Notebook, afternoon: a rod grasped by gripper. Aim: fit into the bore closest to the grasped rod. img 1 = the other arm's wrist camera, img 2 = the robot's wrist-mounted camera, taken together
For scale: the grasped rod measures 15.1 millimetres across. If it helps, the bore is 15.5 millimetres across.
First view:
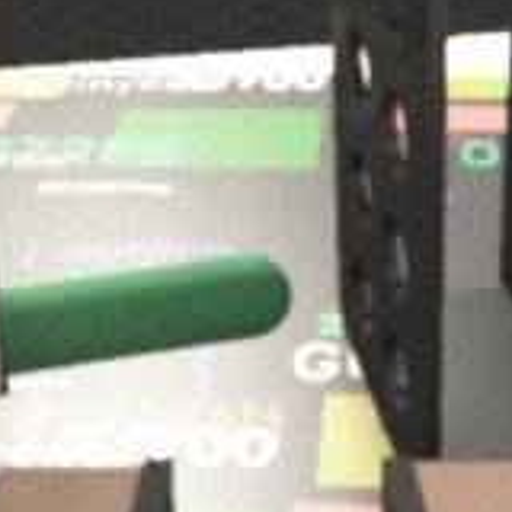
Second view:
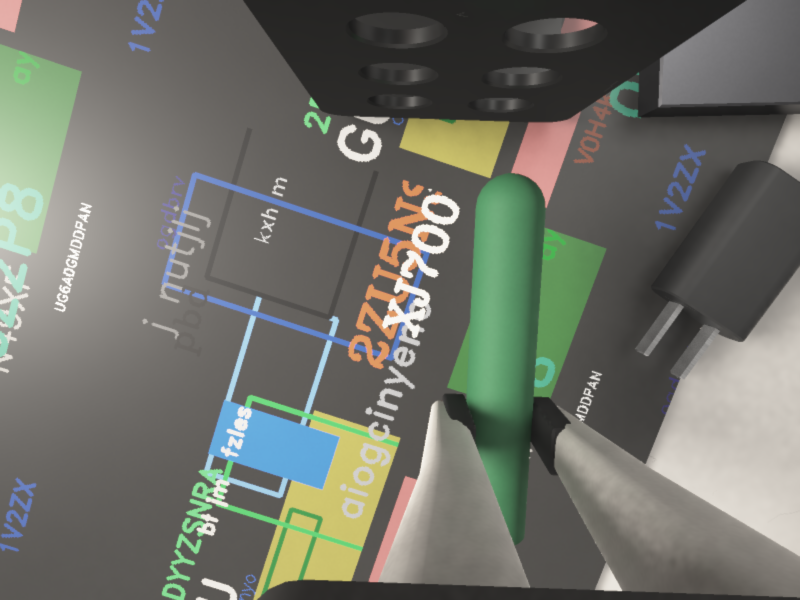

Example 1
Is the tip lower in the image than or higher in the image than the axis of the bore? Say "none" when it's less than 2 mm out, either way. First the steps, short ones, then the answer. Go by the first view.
Tip at (290, 290), bore at (393, 258)
Gap along the axis ≈ 19.0 mm
Pushed straight in, it lands at (393, 274)
Its miss has a component of 15.7 px toward the bottom of the picture
Scale that way ≈ 5.58 px/mm
Offset = 15.7 / 5.58 = 2.8 mm
Answer: Lower
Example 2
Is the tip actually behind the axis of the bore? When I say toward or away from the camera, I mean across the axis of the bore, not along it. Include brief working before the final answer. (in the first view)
The first view: tip at (290, 290), bore at (393, 258)
The second view: tip at (512, 173), bore at (521, 78)
Let g be the gap along the axis, d the offset away from the first view's camera, and s the offset downward in the first view
s ≈ 2.8 mm
In the first view it looks 19.0 mm out along the axis: 0.98 g + 0.21 d = 19.0
In the second view it looks -0.7 mm across the axis (right is positive): -0.92 d + 0.4 s = -0.7
Solving: g = 19.0 mm, d = 2.0 mm
Answer: Yes
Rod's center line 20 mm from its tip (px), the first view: (178, 306)
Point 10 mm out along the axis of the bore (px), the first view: (339, 266)
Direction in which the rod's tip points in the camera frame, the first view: [0.97, -0.15, 0.17]
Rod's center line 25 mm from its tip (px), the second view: (505, 288)
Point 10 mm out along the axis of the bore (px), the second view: (518, 128)
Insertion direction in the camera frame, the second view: [0.03, -0.99, -0.12]
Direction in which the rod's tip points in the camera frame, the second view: [0.03, -0.99, -0.12]
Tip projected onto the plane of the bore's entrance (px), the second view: (517, 83)
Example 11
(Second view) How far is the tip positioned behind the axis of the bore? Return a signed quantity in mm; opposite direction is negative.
3.4
